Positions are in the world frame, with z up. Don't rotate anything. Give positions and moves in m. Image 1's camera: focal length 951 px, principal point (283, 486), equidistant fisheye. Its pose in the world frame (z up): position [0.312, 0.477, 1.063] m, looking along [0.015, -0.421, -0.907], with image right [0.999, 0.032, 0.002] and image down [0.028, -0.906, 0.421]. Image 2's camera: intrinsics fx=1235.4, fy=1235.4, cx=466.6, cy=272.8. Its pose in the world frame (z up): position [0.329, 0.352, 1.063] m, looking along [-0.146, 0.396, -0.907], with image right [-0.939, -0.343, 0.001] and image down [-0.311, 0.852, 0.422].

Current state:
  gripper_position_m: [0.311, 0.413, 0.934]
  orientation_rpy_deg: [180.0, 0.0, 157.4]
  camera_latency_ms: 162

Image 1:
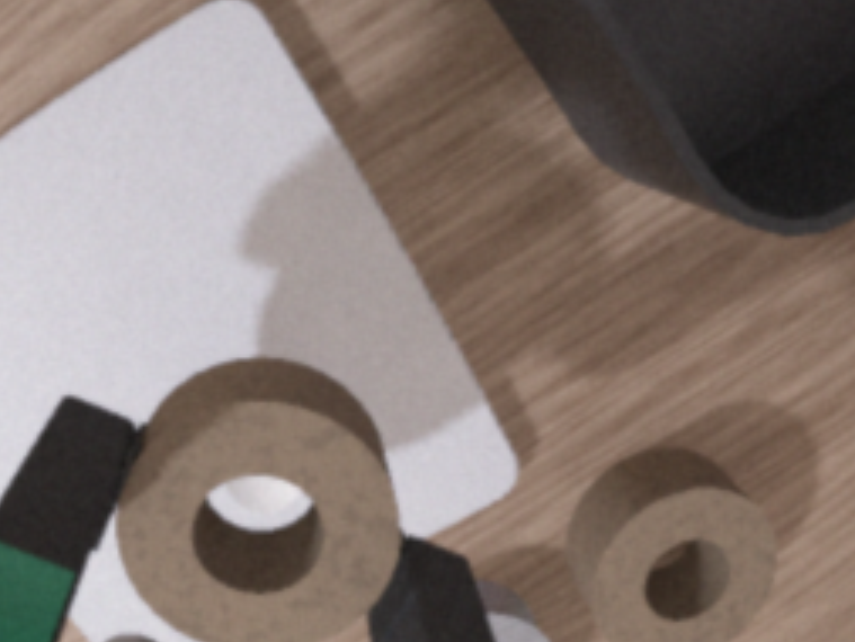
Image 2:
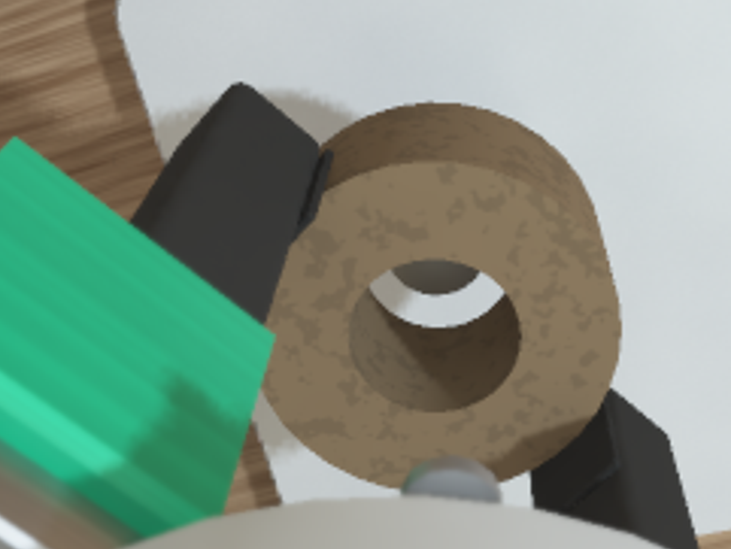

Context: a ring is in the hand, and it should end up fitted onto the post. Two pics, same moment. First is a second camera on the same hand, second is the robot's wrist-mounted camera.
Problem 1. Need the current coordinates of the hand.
[0.311, 0.413, 0.934]
